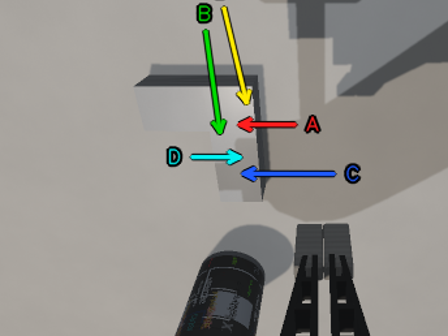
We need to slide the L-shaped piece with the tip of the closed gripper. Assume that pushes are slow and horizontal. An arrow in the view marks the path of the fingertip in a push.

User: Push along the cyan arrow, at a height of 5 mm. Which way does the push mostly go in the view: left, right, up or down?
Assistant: right

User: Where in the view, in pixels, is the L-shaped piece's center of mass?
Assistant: [219, 129]

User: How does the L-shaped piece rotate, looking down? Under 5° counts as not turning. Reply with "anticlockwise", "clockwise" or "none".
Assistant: anticlockwise
